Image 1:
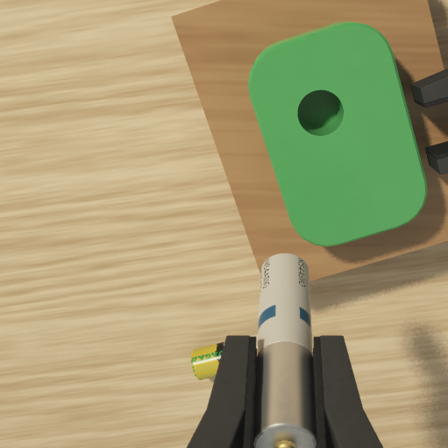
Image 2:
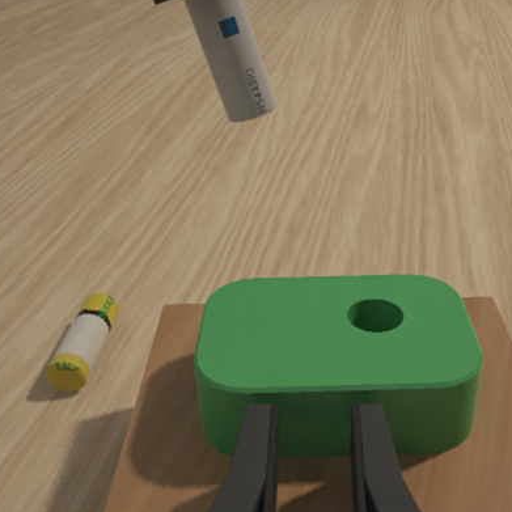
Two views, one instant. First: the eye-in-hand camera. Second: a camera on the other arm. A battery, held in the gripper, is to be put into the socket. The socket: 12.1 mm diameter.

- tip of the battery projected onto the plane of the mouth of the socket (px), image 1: (283, 217)
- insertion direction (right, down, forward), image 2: [0.01, 0.85, 0.52]
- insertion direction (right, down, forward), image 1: [-0.01, -0.27, 0.96]
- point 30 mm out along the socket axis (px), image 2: (381, 186)

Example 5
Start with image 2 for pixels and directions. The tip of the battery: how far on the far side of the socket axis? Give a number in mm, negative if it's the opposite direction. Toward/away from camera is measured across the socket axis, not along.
17.4

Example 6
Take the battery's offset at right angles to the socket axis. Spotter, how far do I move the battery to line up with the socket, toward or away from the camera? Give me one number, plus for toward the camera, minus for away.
+17.4 mm
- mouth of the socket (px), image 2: (375, 315)
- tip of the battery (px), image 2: (253, 113)
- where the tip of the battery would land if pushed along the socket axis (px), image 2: (263, 272)

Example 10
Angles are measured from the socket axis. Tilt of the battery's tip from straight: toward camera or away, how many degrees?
Toward, 6°

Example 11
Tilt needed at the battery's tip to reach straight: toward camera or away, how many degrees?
Away, 6°
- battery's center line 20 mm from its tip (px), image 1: (284, 337)

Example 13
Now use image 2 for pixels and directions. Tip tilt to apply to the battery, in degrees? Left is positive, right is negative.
+17°
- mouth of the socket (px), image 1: (320, 113)
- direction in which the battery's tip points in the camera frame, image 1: [0.00, -0.55, 0.84]
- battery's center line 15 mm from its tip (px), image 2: (227, 40)

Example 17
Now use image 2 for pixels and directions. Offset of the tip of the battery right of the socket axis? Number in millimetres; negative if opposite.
-24.9

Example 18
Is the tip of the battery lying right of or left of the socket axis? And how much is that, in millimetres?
left, 24.9 mm
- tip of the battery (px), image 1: (284, 271)

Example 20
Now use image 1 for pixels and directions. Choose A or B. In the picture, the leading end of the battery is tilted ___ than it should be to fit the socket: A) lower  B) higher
B

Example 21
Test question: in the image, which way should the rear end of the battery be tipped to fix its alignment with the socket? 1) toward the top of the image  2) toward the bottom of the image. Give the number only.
1
